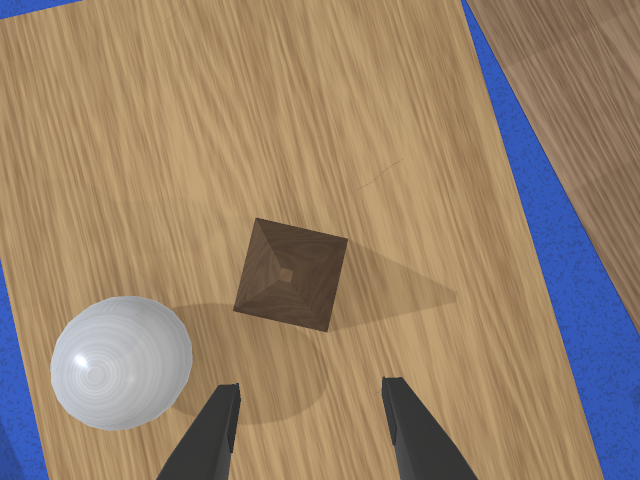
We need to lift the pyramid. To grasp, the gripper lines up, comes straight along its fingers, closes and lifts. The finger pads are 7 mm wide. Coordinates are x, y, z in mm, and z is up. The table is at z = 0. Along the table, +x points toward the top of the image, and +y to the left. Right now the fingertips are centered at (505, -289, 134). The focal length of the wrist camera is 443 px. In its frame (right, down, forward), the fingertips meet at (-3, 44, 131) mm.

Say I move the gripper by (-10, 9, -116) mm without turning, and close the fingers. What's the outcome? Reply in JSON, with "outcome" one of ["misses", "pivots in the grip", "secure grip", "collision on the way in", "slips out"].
{"outcome": "misses"}
